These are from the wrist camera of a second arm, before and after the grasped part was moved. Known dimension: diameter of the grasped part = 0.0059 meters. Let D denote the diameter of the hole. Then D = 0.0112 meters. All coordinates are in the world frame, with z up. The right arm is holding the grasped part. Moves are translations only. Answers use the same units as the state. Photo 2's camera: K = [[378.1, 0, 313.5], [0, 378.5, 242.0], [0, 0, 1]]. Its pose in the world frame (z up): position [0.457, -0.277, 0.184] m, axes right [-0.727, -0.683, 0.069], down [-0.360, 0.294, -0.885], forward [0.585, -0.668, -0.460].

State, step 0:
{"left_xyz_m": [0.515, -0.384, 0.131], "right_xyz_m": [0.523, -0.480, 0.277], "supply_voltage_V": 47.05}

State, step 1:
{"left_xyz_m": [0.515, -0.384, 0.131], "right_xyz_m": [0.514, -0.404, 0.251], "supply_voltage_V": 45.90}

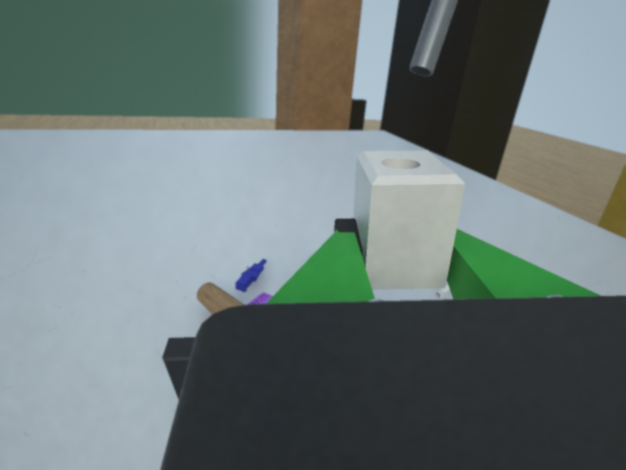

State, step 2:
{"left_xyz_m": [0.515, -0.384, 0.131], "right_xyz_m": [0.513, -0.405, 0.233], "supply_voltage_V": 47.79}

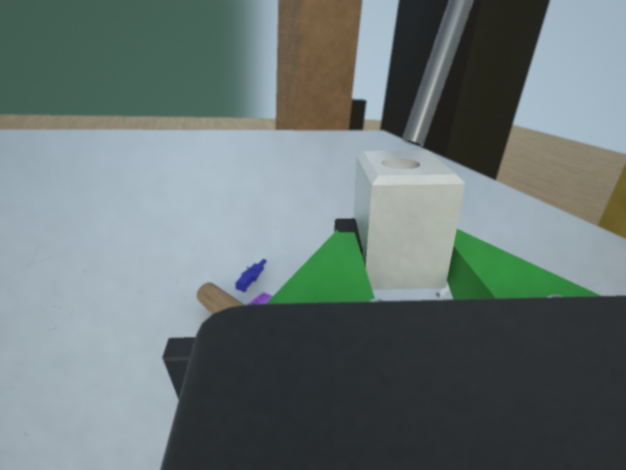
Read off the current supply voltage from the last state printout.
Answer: 47.79 V
